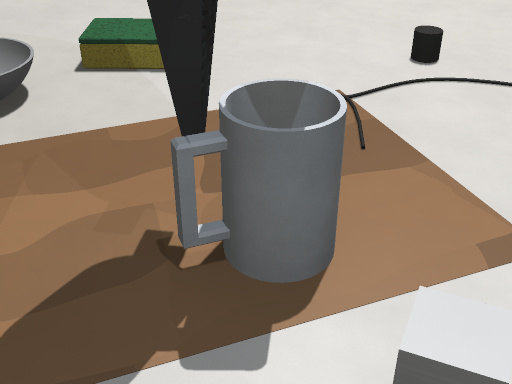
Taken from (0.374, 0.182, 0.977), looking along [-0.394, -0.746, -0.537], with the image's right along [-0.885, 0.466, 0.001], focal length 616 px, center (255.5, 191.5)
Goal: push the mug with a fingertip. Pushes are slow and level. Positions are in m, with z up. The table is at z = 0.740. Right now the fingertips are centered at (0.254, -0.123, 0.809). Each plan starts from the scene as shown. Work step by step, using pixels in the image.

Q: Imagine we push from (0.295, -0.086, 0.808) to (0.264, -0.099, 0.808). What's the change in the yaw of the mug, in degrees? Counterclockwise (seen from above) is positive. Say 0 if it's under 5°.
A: Center of mass: (270, 190)
Path: (150, 184) to (195, 158)
Looking along the push, its line passes 0.029 m left of the center of mass.
Pushing on the left turns it clockwise.
Answer: -16

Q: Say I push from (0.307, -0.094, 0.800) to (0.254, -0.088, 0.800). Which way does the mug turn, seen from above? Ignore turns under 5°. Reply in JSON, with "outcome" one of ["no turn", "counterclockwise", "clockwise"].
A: Center of mass: (270, 190)
Path: (124, 193) to (220, 175)
The line of the push goes through the center of mass.
That leaves almost no lever to turn it.
Answer: {"outcome": "no turn"}

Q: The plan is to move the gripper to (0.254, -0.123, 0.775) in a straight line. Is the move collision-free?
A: Path of the gripper's tip: (193, 135) to (196, 184)
Height above the table: 0.069 m to 0.035 m
Nothing is in the way.
Answer: Yes.

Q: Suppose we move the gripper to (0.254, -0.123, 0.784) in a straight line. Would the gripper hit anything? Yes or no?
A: Path of the gripper's tip: (193, 135) to (196, 172)
Height above the table: 0.069 m to 0.044 m
Nothing is in the way.
Answer: No
